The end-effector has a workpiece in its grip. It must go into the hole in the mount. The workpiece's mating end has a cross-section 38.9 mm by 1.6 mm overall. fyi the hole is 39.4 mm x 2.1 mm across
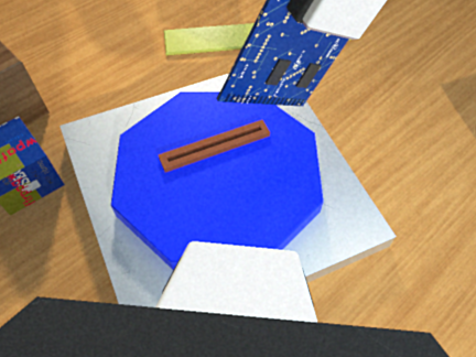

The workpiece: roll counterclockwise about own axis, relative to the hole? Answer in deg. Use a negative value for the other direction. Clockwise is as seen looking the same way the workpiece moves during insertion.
0
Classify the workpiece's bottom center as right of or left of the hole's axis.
right
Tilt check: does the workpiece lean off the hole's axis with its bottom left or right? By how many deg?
25° left
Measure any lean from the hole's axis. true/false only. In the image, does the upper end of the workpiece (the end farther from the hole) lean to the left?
false
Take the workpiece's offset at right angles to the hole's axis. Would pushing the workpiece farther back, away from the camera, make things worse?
Yes
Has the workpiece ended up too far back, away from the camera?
Yes
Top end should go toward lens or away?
toward
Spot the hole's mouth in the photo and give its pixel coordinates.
(215, 143)
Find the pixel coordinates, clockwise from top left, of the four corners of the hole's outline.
(166, 157), (259, 125), (261, 129), (168, 161)
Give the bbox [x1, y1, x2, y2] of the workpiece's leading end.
[216, 99, 302, 106]
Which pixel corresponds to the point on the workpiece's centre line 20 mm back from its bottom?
(288, 58)
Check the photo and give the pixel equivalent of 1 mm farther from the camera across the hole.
2.0
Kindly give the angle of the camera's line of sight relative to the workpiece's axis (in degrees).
58
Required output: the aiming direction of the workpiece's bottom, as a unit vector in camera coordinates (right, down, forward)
[-0.45, 0.58, 0.68]
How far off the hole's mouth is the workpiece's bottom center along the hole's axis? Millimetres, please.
19.2 mm
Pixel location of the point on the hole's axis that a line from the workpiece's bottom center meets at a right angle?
(212, 110)
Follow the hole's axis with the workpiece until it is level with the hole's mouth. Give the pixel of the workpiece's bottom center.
(260, 136)
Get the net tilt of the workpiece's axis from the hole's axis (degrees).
27
